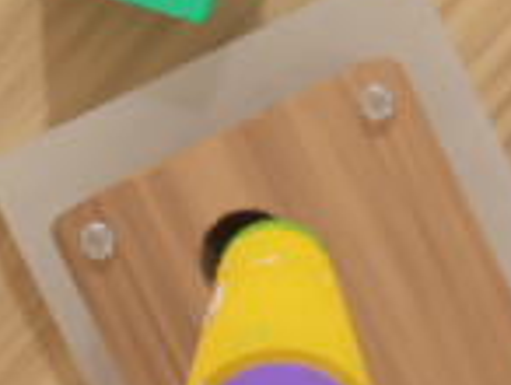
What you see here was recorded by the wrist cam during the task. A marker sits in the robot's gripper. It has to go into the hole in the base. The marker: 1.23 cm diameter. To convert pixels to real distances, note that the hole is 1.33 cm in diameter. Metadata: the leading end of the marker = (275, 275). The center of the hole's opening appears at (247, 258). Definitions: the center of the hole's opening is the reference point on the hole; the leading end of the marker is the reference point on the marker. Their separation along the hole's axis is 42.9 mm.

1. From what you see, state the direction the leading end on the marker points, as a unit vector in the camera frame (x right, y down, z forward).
[-0.04, -0.03, 1.00]
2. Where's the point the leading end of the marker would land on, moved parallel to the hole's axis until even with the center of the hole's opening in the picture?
(274, 236)
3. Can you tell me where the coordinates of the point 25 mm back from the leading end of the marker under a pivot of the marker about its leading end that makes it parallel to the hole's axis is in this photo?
(276, 309)
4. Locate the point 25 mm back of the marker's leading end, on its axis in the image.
(276, 309)
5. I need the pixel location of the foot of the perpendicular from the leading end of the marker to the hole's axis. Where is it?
(242, 303)
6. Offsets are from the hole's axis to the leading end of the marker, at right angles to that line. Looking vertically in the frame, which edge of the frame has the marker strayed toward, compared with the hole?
The top edge
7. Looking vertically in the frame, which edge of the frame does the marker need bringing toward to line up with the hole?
The bottom edge
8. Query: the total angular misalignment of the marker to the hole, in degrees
0
